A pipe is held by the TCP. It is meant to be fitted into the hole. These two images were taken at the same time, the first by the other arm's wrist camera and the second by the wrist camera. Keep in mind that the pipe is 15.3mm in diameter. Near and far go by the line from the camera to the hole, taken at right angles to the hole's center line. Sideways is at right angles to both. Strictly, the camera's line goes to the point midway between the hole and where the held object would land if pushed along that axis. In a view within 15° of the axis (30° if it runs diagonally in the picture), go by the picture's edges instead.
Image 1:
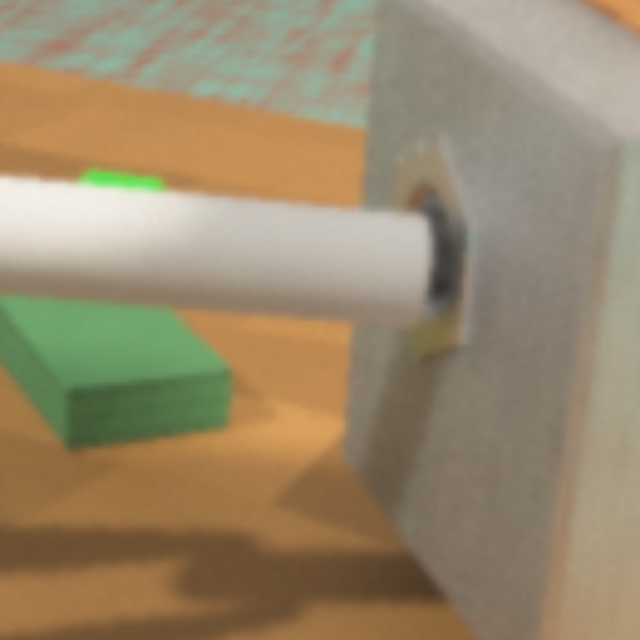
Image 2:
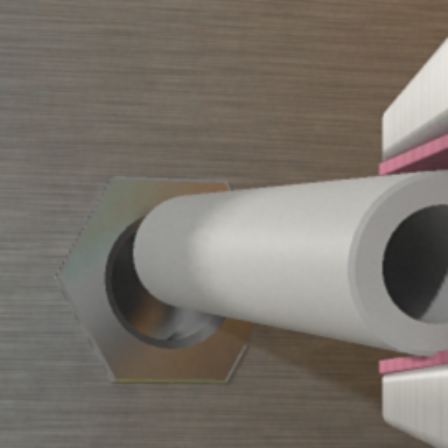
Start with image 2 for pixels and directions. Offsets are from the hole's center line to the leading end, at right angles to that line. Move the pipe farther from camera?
No
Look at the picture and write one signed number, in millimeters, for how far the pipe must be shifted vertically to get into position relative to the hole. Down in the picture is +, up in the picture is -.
+2.7 mm
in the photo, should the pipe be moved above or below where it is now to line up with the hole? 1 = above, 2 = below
2
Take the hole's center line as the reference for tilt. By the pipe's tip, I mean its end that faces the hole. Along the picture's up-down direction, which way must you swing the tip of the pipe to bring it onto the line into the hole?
Downward
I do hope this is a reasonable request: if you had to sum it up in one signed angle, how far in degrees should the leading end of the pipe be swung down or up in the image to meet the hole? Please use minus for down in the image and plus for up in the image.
-7°
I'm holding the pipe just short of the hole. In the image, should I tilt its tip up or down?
Down
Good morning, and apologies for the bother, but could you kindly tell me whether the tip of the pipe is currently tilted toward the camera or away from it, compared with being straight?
Away
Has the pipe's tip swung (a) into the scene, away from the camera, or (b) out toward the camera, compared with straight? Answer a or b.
a
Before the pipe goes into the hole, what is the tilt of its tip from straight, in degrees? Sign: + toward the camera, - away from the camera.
-9°
